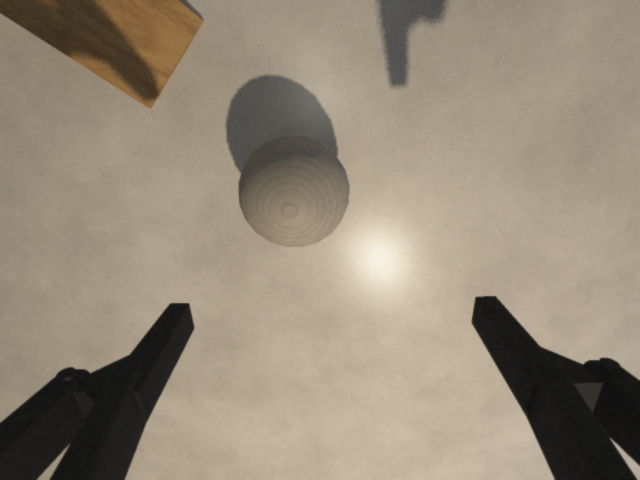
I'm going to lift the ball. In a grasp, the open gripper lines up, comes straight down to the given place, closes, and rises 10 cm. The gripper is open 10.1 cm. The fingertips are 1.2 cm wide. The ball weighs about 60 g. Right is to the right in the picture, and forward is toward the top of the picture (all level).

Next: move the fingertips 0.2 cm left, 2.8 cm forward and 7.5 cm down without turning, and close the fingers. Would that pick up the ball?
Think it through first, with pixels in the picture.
Open fingertips: (228, 183) and (426, 177)
Their height above the table: 3.2 cm
Way in: clear.
The fingers overlap it by 2.6 cm from their tips.
Width at the pads: 5.6 cm
Once gripped, the pads press on it about 15° from head-on.
Weight: about 60 g
Center of mass: (294, 192), 0.7 cm horizontally from the middle of where it's gripped
The pads can hold that.
Answer: Yes.
